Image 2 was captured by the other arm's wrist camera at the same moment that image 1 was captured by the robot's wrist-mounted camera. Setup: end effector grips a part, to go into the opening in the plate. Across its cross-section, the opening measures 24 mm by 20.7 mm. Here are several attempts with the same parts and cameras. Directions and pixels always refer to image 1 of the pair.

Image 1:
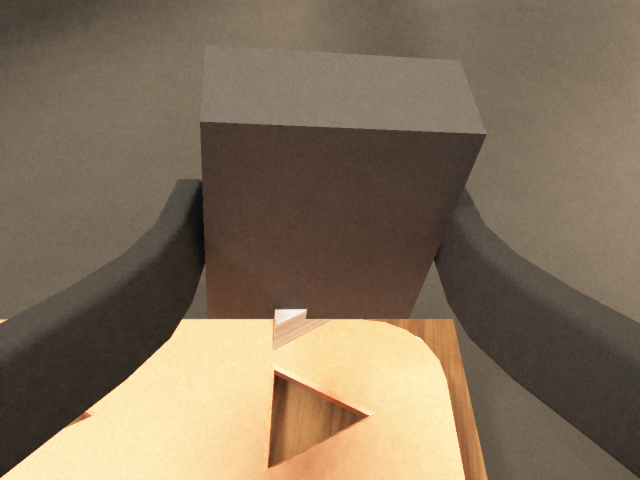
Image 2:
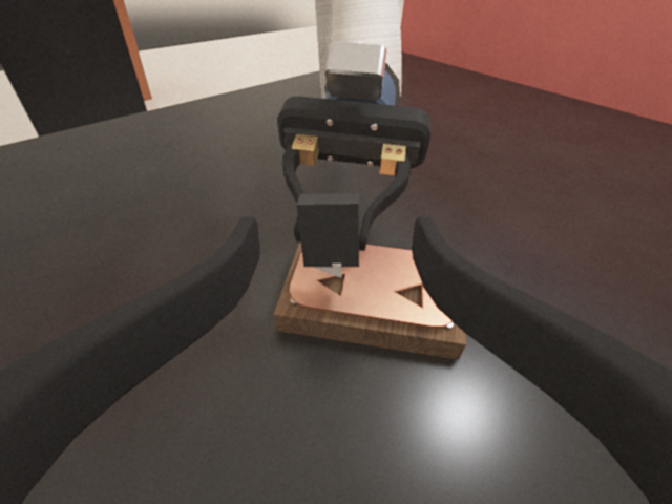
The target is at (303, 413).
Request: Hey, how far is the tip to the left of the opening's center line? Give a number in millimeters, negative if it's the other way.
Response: -0.6

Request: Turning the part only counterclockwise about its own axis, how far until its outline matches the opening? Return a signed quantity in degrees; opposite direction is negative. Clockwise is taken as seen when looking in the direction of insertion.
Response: -5

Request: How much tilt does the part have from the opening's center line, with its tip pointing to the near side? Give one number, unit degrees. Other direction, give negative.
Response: -10

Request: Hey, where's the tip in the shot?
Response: (304, 301)

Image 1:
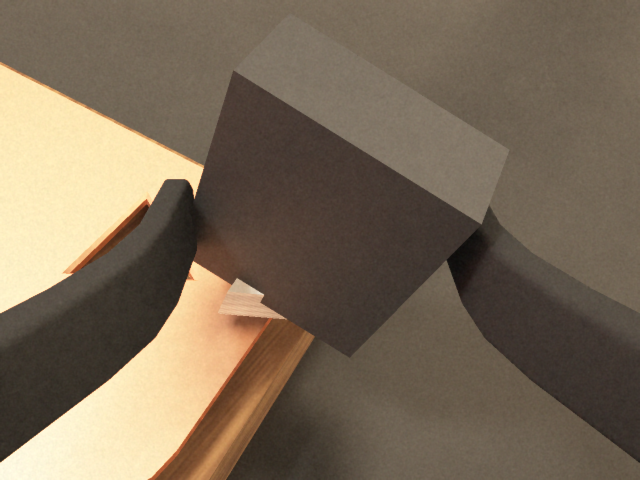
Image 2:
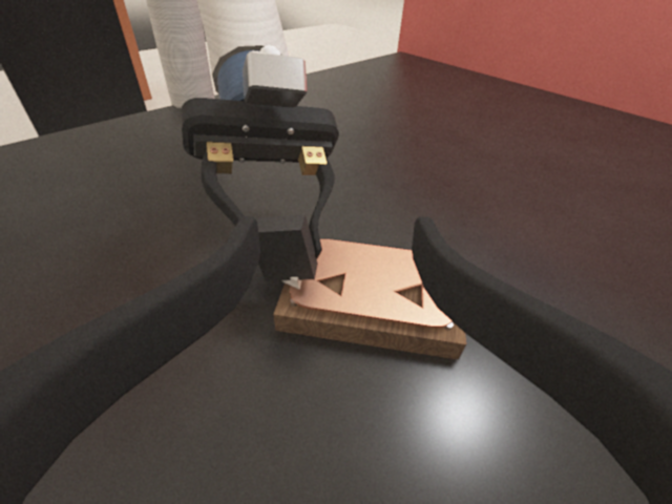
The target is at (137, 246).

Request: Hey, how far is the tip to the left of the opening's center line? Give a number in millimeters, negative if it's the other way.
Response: -27.2

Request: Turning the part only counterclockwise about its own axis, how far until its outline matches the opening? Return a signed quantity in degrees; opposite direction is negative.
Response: -3

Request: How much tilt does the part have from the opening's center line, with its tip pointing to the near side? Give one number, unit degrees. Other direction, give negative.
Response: -5

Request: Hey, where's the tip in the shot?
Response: (274, 289)

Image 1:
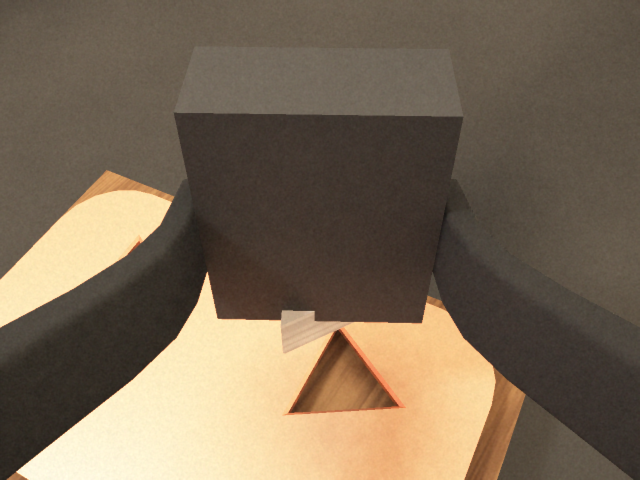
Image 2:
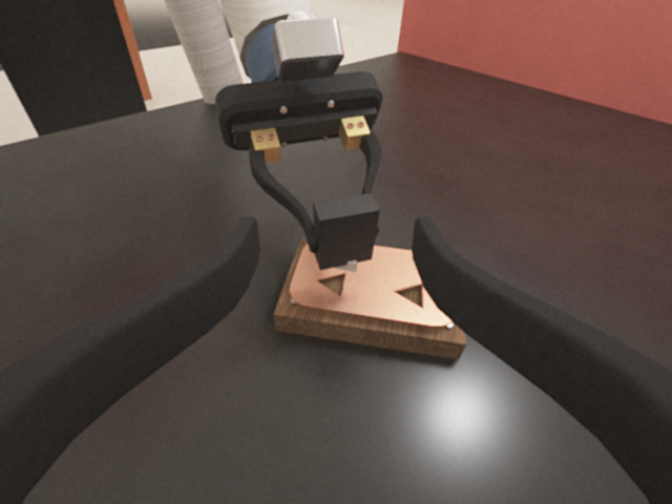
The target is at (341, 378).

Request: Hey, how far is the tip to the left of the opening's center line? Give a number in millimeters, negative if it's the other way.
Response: 3.4

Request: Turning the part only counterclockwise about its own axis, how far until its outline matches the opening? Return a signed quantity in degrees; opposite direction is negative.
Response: -26

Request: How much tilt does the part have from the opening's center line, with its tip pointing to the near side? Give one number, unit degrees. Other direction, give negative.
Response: 5

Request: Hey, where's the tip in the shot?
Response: (320, 307)

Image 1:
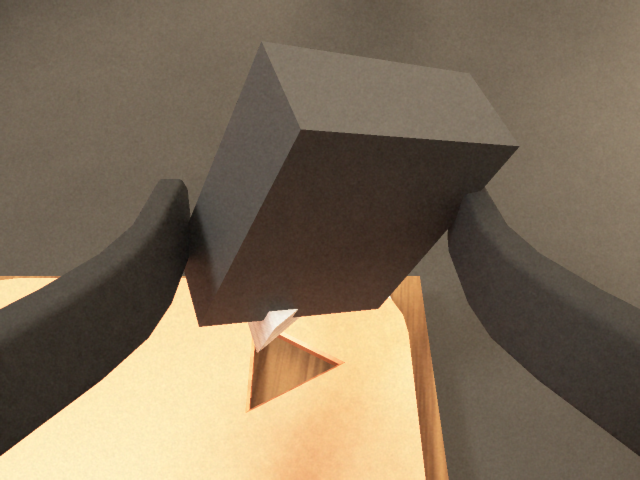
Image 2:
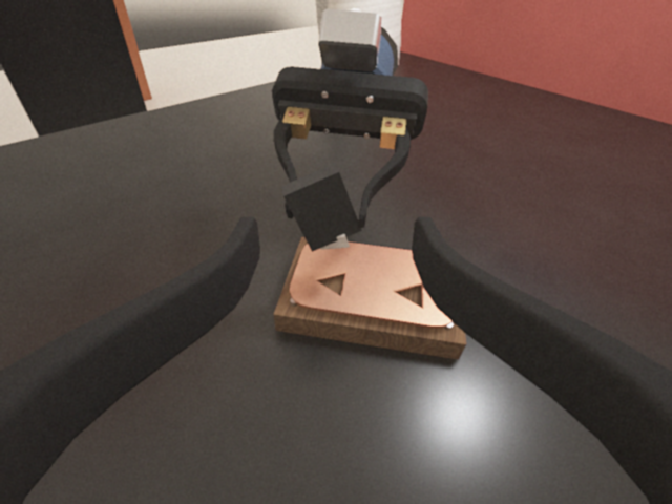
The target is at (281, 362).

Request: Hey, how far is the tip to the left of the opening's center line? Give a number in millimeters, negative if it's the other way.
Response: 1.2

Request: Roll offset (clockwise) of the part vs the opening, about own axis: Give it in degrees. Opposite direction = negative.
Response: -21

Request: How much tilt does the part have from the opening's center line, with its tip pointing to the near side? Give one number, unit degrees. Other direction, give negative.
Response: -5

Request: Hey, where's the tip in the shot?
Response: (270, 299)

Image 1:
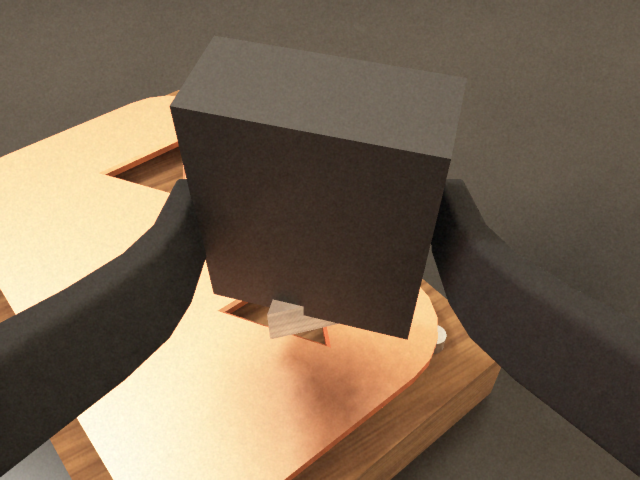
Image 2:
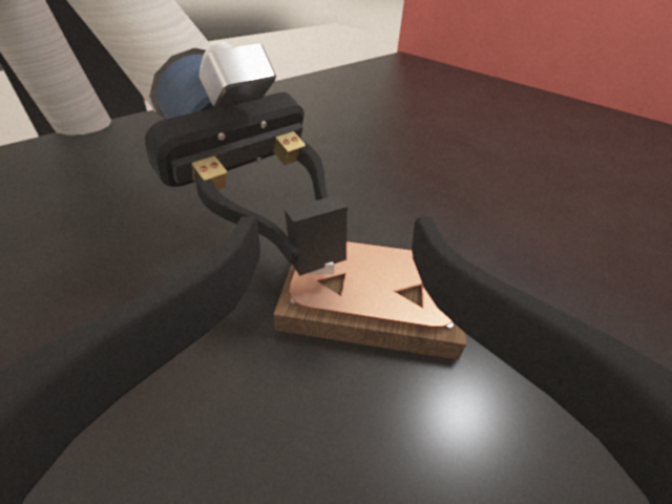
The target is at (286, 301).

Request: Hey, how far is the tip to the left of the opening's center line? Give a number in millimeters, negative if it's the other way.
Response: -6.9

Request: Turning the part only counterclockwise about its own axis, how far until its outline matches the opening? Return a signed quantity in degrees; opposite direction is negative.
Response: -36

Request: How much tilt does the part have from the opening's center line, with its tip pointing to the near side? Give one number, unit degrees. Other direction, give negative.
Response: -4

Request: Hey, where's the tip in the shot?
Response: (319, 299)

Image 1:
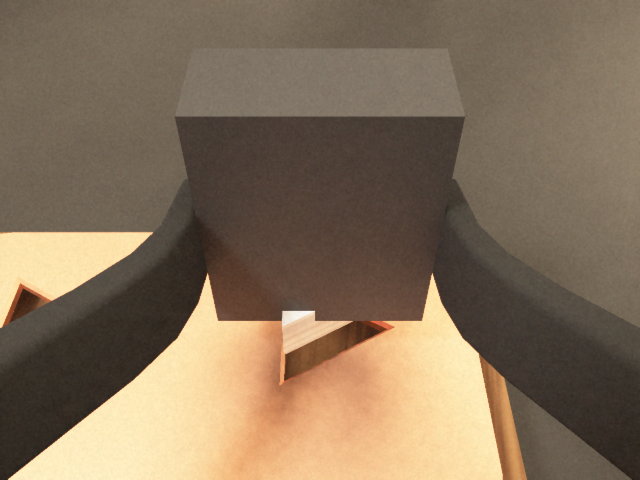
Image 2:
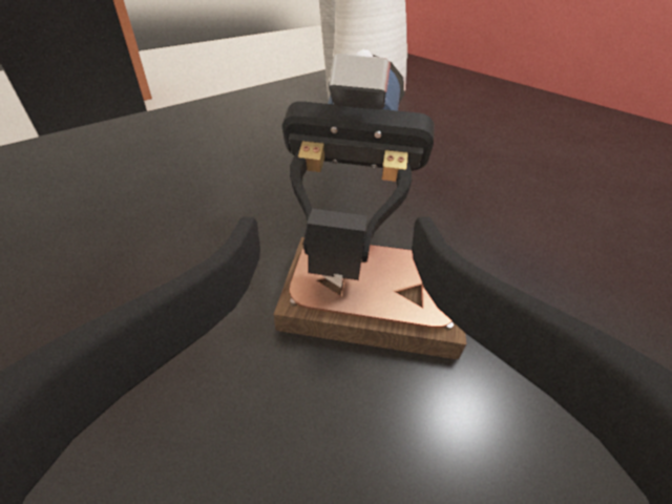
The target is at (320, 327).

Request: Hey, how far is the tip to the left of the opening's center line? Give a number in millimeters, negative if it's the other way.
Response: 0.0

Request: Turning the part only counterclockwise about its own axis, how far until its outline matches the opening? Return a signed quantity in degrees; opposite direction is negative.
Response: 0

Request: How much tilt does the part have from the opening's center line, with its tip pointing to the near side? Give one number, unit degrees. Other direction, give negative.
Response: 0

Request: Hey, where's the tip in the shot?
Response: (320, 306)
